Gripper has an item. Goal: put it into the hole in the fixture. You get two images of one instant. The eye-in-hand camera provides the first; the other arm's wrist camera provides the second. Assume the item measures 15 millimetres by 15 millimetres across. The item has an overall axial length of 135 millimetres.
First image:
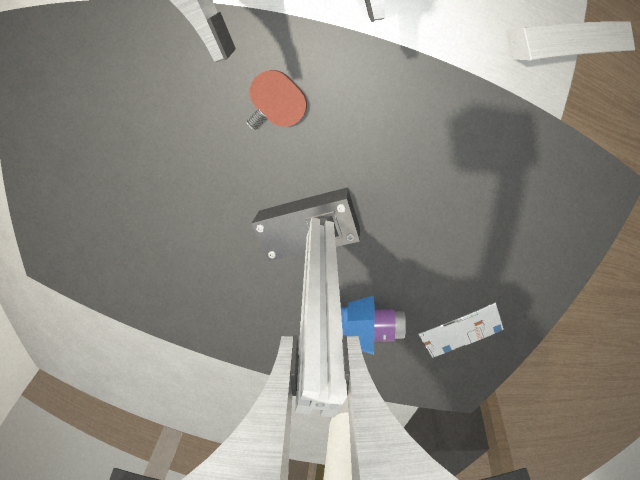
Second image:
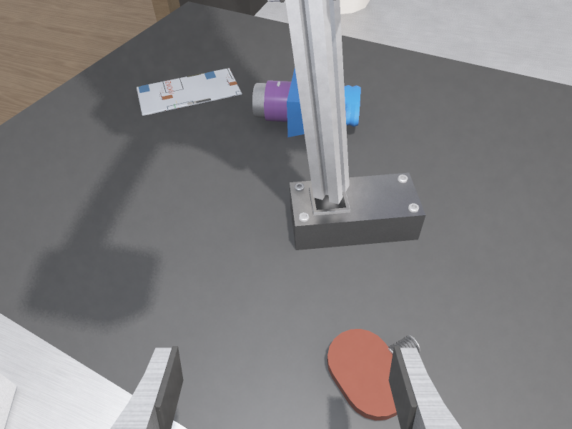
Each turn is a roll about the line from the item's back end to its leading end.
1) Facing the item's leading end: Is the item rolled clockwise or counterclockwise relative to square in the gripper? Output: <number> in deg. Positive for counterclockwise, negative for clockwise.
14

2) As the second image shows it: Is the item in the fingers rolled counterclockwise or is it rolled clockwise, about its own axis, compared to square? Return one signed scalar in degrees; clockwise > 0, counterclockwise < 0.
14

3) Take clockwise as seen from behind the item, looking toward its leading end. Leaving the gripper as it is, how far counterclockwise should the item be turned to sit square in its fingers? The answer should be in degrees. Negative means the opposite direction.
14

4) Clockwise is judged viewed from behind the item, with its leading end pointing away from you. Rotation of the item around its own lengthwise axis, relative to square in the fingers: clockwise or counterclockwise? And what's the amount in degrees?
14° clockwise

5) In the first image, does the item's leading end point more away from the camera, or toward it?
Away
